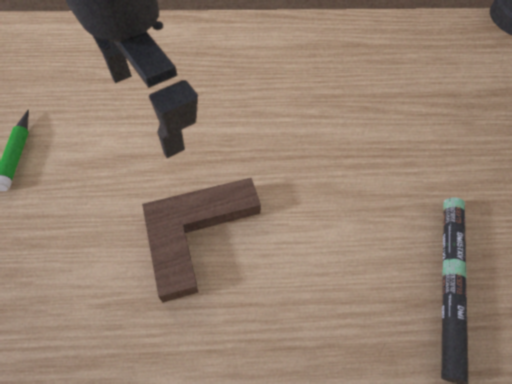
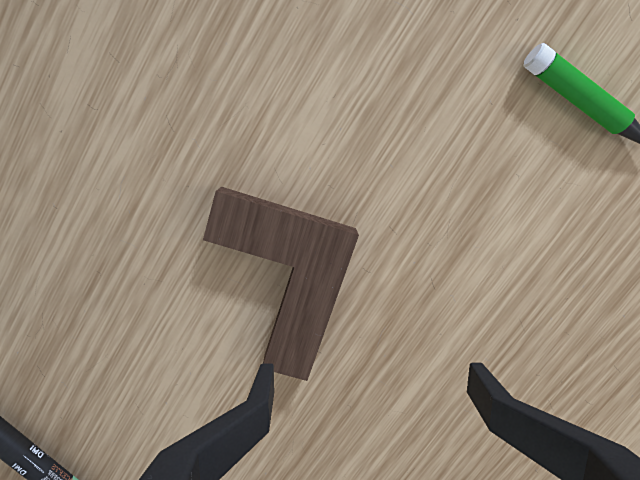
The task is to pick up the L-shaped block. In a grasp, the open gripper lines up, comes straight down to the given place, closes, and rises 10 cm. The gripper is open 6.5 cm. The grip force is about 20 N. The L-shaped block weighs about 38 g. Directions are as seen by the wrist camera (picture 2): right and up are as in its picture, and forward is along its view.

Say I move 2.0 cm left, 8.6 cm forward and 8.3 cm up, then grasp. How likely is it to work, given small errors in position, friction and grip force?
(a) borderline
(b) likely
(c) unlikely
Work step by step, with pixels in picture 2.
Open fingertips: (253, 169) and (375, 170)
Their height above the table: 0.6 cm
Way in: clear.
Between the pads: nothing. They close 1.0 cm to the side of it.
Answer: c

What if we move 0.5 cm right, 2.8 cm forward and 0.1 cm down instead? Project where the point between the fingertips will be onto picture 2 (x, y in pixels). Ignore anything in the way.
(377, 358)

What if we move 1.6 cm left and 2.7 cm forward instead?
(322, 357)

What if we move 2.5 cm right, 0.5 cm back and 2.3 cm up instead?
(450, 311)

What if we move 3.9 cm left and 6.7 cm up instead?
(255, 177)

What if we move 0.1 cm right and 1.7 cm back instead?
(380, 396)

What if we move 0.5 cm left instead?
(356, 378)

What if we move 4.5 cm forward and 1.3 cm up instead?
(359, 317)

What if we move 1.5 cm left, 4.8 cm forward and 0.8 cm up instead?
(324, 327)
